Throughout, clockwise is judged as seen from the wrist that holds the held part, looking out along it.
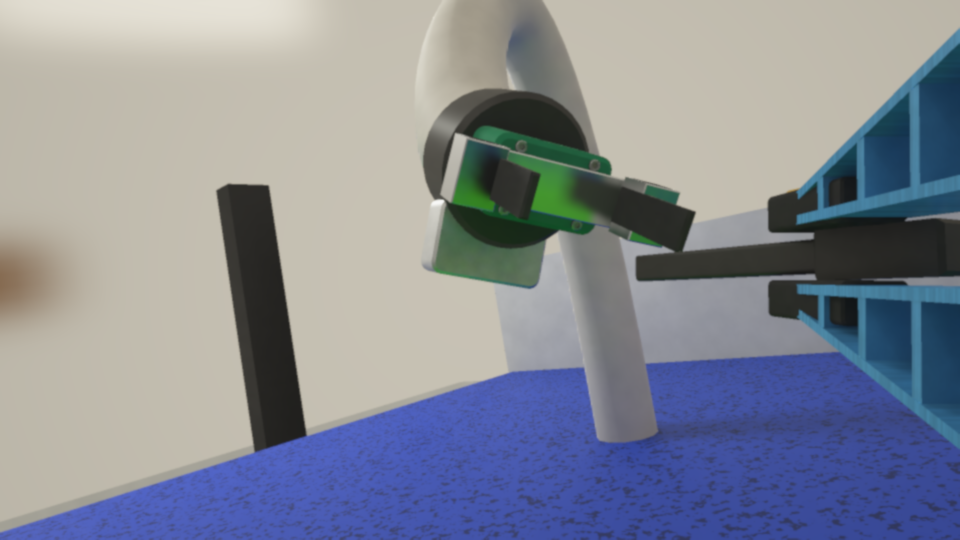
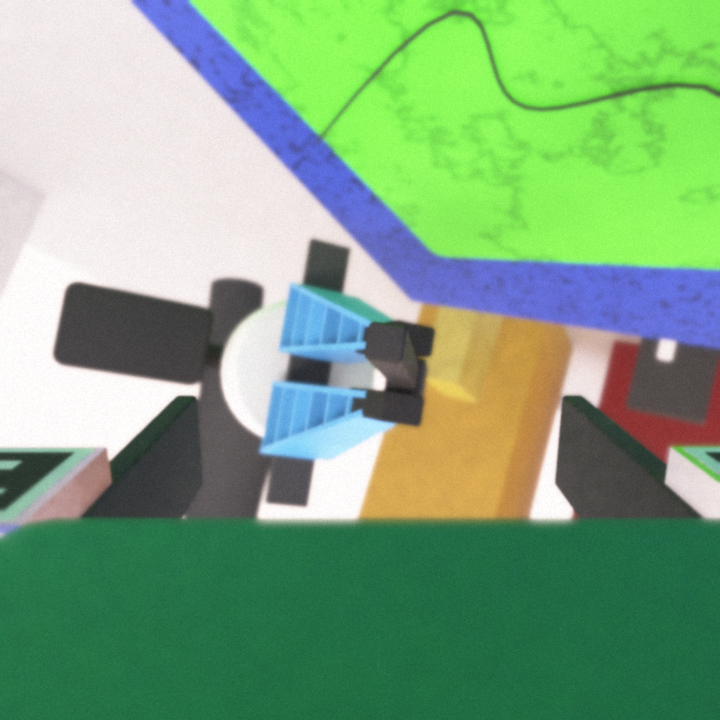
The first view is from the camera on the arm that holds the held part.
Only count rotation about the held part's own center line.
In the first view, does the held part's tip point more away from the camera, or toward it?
away
